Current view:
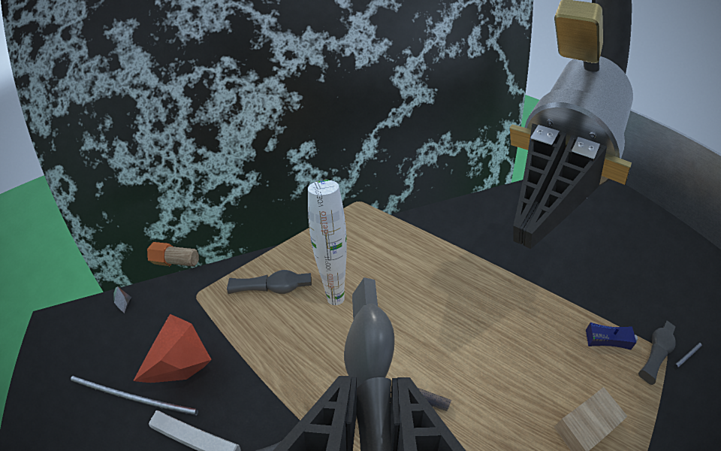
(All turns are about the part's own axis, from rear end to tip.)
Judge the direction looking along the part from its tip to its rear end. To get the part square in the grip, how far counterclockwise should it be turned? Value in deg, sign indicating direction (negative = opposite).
-24
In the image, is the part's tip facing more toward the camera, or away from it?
away
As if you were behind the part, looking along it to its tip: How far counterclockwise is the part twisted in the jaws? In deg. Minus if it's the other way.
-24
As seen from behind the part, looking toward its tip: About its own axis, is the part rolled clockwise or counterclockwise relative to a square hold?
clockwise
